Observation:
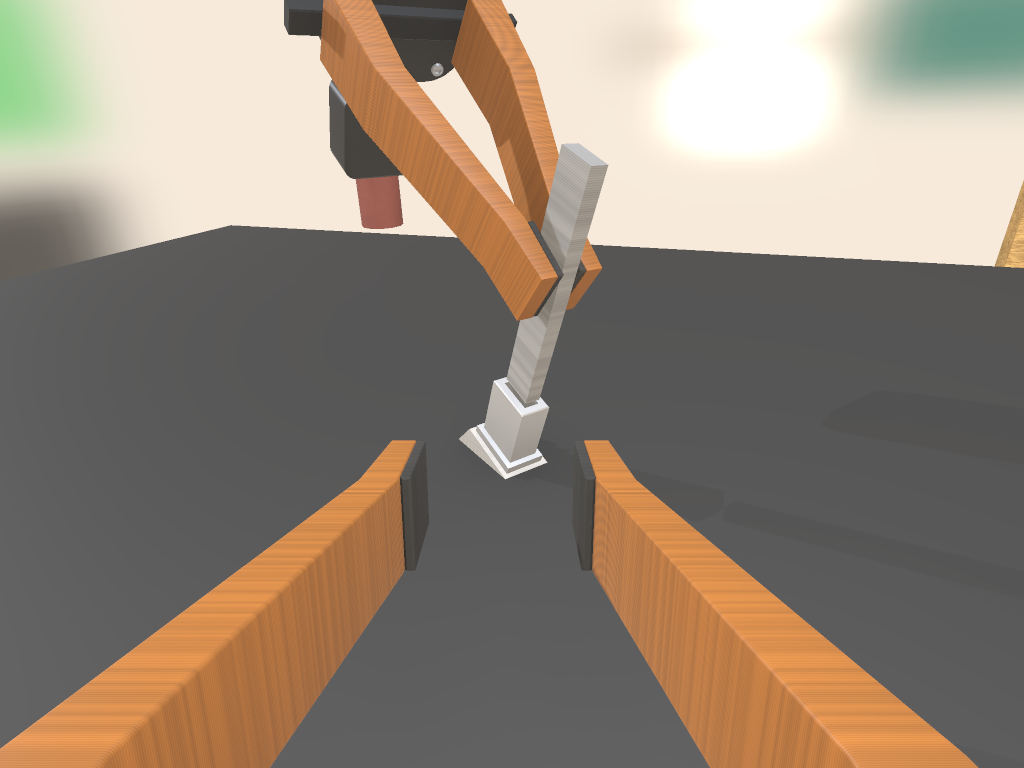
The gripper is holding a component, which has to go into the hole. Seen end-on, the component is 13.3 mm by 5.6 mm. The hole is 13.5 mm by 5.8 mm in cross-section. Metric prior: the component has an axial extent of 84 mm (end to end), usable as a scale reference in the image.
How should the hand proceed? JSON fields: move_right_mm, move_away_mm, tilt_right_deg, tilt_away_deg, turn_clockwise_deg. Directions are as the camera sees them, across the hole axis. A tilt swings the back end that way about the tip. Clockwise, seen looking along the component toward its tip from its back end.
{"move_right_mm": -0.1, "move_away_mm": 0.0, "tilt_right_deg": 0, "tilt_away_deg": 0, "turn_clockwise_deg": -1}
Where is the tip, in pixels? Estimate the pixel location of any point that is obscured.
(522, 389)
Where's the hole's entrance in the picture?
(521, 393)
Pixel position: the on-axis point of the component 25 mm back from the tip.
(537, 333)
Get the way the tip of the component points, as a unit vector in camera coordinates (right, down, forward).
[-0.18, 0.72, 0.67]
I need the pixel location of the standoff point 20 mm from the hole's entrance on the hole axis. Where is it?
(532, 350)
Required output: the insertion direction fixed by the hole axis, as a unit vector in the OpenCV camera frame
[-0.17, 0.72, 0.67]
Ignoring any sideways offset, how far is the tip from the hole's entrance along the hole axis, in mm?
2.1 mm
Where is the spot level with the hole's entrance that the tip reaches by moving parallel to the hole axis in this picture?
(521, 393)
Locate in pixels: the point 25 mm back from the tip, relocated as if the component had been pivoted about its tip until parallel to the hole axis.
(536, 333)
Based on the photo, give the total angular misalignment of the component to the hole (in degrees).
0 deg
